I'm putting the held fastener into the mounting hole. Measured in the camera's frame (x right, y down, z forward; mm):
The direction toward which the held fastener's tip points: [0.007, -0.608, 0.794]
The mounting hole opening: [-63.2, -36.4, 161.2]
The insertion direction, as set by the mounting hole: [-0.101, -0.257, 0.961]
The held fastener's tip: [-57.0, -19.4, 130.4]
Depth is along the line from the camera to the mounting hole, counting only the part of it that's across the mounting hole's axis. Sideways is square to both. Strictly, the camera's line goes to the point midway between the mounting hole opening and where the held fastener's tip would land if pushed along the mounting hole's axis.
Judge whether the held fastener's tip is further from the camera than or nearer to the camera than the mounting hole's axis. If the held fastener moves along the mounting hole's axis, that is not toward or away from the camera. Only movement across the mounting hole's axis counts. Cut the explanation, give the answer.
nearer

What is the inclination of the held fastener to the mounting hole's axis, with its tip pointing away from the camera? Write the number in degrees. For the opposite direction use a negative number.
-11

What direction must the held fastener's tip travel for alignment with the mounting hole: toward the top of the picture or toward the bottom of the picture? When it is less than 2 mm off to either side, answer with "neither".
up

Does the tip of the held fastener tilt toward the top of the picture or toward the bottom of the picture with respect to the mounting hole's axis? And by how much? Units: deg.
20° up
